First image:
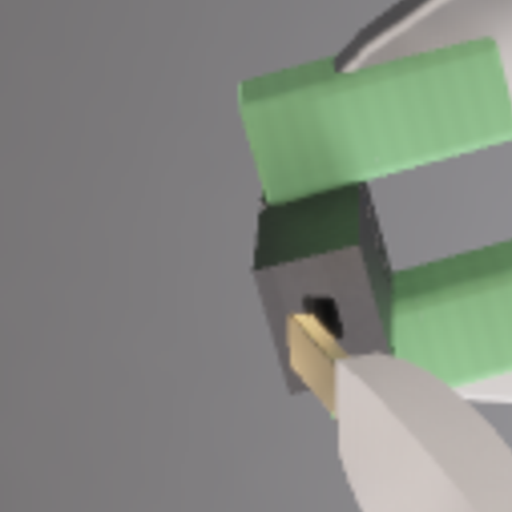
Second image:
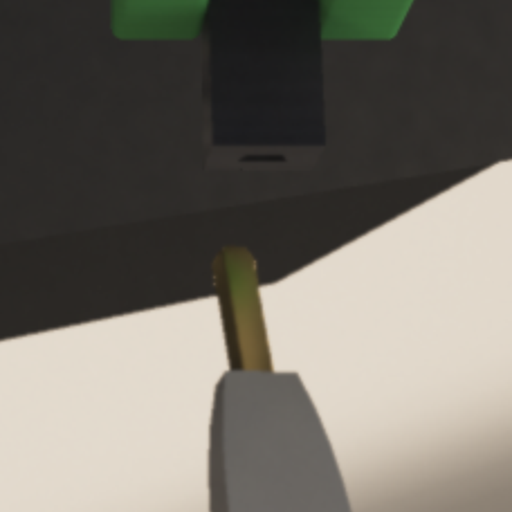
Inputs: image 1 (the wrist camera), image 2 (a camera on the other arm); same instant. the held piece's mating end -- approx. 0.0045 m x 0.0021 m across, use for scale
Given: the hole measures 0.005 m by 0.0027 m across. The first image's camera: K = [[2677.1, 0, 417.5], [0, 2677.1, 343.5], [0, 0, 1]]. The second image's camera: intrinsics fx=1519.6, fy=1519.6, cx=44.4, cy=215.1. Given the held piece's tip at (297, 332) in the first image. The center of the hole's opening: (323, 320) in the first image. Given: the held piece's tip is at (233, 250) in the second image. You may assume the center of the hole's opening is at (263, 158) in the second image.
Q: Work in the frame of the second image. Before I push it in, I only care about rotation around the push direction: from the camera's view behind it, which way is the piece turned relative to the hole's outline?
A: Clockwise

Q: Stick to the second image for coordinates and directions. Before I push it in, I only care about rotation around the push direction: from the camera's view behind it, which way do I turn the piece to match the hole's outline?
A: Counterclockwise

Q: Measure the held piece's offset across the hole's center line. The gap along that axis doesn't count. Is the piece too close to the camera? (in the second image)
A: No.

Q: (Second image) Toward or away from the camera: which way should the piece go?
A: Toward the camera

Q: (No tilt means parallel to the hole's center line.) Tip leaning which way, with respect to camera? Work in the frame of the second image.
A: Away from the camera.

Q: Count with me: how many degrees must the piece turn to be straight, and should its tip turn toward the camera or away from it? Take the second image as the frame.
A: 18 degrees, toward the camera.

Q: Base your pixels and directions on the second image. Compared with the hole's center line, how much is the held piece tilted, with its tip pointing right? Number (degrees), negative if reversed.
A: -7

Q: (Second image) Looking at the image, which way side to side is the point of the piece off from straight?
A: Left
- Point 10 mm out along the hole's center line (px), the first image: (321, 368)
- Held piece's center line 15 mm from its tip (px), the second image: (256, 383)
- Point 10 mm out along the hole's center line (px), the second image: (266, 254)
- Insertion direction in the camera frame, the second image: [0.00, -0.97, 0.24]
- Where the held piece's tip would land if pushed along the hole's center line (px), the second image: (231, 161)
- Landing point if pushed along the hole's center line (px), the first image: (300, 289)
